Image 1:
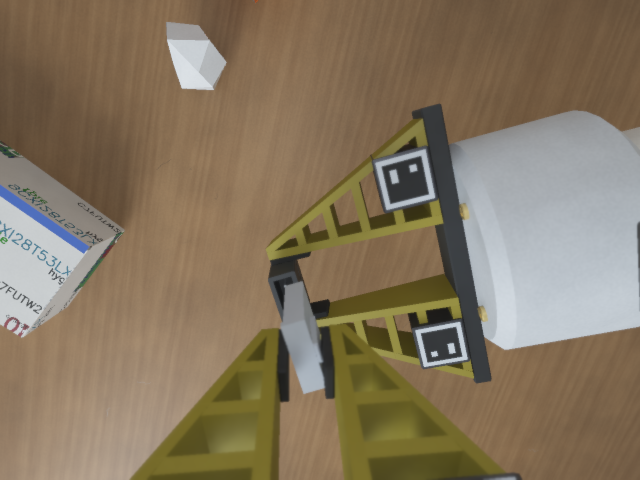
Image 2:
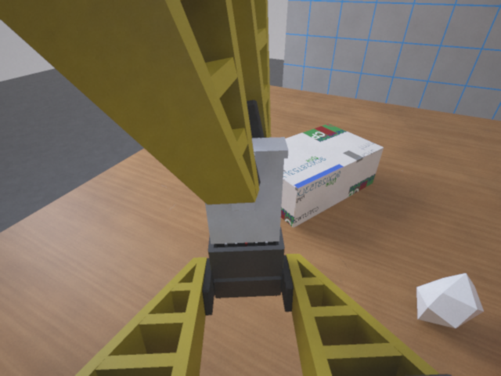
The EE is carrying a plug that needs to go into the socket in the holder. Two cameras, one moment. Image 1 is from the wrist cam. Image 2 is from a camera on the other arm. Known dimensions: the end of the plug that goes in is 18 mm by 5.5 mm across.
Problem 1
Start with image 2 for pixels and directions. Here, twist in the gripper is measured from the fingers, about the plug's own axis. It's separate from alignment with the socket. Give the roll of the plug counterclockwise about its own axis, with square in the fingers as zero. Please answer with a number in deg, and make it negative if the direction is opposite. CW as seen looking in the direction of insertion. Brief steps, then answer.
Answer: Across its tip, its midline runs from [211, 237] to [278, 234]
Square in the fingers, that would run from [213, 231] to [278, 240]
So it's rolled about 14° counterclockwise
Answer: 14
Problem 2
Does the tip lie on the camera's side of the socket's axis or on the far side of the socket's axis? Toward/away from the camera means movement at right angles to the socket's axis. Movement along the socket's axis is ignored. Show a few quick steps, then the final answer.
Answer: Image 2: tip at [244, 235], socket at [246, 238]
Image 1: tip at [302, 308], socket at [290, 304]
Let g be the gap along the axis, d the offset away from image 2's camera, and s the offset to the right in image 2
s ≈ -0.3 mm
In image 2 it looks 0.8 mm out along the axis: 0.69 g + 0.72 d = 0.8
In image 1 it looks 3.7 mm across the axis (right is positive): -0.95 d - 0.32 s = 3.7
Solving: g = 5.1 mm, d = -3.8 mm
Answer: camera's side
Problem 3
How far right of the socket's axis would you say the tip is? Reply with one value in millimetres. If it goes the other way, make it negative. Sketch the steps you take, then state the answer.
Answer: Tip at [244, 235], socket at [246, 238]
Gap along the axis ≈ 5.1 mm
Pushed straight in, it lands at [245, 248]
Its miss has a component of 1.0 px left
Scale that way ≈ 3.49 px/mm
Offset = 1.0 / 3.49 = 0.3 mm
Answer: -0.3
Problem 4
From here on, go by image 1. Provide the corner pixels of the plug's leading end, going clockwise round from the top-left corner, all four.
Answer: [285, 285], [302, 280], [318, 330], [301, 335]
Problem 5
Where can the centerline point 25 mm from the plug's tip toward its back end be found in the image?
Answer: [303, 352]
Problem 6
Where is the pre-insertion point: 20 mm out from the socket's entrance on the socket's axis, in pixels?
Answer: [289, 334]
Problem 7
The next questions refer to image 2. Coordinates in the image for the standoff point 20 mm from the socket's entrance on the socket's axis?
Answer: [244, 182]
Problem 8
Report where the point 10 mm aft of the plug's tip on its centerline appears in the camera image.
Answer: [243, 207]
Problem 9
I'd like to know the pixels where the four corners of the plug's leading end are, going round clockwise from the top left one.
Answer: [212, 229], [276, 227], [279, 242], [210, 244]
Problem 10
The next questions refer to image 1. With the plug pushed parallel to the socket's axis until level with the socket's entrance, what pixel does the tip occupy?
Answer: [301, 301]
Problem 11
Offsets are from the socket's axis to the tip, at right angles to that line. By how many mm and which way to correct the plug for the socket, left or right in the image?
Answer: 3.7 mm left
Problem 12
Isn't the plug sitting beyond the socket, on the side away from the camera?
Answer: No
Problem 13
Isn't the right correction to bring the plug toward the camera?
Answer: No
